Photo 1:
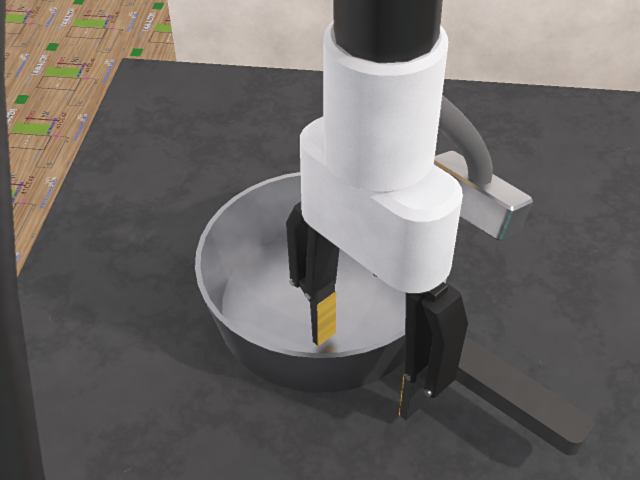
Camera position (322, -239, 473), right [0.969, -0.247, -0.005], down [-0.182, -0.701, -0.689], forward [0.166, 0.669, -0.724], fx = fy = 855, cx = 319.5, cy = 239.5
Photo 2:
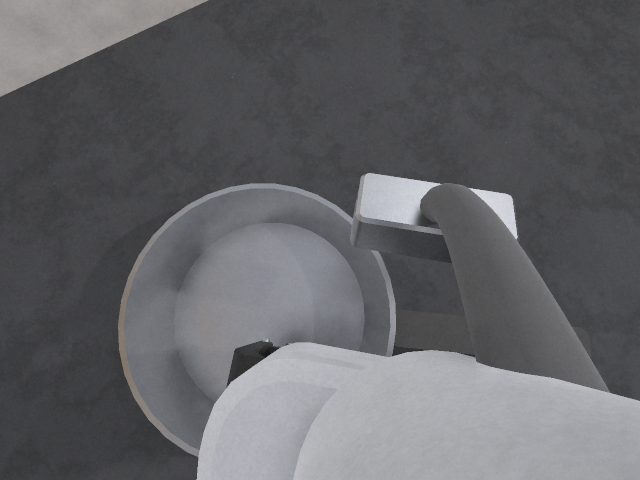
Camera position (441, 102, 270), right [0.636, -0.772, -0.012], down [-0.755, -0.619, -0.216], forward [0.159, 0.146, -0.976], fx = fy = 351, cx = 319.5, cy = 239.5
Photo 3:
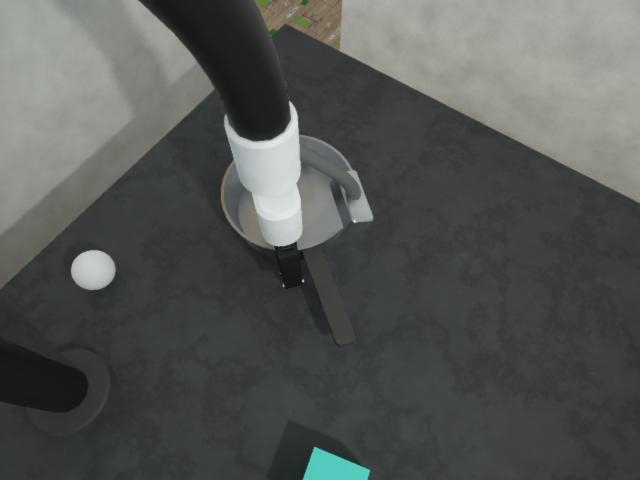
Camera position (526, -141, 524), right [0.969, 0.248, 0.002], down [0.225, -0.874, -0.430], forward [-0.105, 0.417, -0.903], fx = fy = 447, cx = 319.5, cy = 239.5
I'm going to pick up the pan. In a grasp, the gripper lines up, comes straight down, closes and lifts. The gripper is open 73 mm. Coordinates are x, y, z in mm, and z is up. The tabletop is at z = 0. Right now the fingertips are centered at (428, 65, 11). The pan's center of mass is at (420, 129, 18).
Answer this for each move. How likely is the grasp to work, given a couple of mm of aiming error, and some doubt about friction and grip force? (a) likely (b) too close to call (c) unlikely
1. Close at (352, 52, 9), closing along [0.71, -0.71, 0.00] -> c
